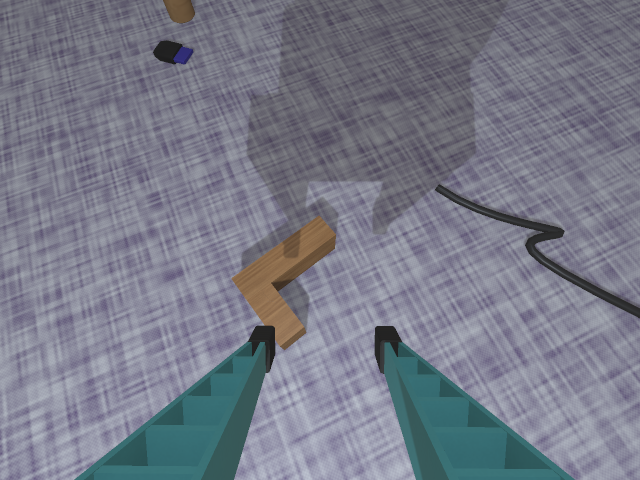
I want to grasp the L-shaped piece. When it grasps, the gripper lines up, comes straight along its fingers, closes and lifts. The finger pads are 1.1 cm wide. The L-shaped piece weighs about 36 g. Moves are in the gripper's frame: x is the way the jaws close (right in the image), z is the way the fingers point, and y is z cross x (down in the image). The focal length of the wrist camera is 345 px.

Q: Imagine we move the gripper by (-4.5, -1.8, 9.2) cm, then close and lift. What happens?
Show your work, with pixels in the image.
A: Open fingertips: (229, 259) and (291, 259)
Their height above the table: 2.5 cm
Way in: a finger hits the L-shaped piece at (291, 267).
Answer: A finger hits the L-shaped piece on the way in.

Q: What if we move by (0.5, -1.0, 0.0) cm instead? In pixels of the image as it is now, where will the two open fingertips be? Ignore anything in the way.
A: (286, 319) and (386, 319)

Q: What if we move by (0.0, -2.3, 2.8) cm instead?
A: (282, 273) and (367, 273)

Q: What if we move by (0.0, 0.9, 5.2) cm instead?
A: (288, 317) and (361, 317)

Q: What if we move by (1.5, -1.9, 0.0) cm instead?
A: (310, 297) and (411, 298)

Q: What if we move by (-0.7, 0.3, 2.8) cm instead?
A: (270, 323) and (353, 323)

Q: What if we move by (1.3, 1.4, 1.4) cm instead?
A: (306, 355) and (396, 356)

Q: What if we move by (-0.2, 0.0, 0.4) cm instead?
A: (271, 336) and (367, 336)
